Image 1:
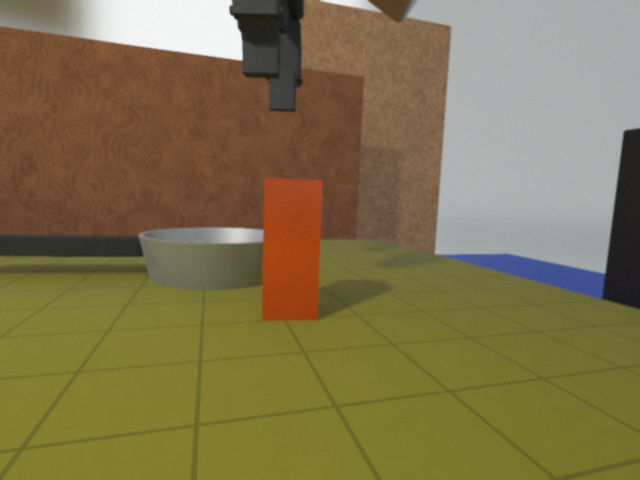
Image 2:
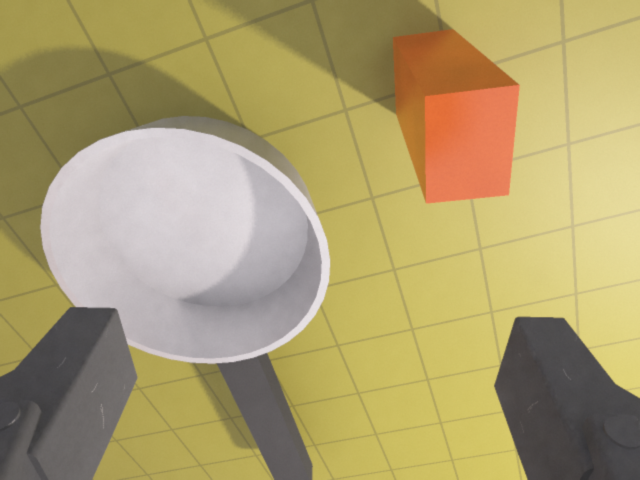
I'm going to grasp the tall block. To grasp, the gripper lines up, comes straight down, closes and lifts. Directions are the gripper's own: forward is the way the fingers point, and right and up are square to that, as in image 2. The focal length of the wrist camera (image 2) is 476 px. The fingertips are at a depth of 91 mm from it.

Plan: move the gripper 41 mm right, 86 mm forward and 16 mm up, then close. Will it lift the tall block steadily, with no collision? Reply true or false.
true

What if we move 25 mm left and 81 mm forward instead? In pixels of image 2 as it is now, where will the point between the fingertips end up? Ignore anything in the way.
(248, 169)

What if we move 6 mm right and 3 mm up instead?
(346, 340)

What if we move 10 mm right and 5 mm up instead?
(367, 330)
